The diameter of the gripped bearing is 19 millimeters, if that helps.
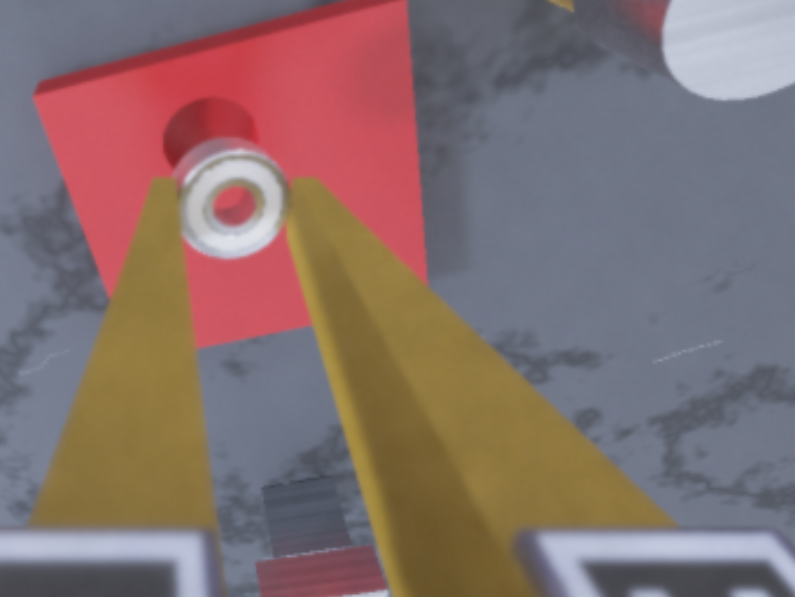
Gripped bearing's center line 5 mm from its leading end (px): (231, 201)
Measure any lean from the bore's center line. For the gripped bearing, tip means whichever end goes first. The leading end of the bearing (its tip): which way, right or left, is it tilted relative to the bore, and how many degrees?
Left, 9°
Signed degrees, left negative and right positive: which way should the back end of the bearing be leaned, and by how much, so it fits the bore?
-9°
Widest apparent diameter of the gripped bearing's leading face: 111 px
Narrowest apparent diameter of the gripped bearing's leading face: 98 px
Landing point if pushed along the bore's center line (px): (210, 131)
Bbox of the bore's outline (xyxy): [162, 97, 258, 183]
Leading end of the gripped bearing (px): (223, 189)
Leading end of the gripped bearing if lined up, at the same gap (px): (223, 202)
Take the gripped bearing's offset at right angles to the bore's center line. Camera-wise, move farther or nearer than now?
Farther
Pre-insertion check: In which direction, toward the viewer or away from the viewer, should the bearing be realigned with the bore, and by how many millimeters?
Away from the viewer, 2.4 mm
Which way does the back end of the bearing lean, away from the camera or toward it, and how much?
Toward the camera, 6 degrees.
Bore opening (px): (210, 142)
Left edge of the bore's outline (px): (163, 152)
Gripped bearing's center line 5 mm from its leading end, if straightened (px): (227, 204)
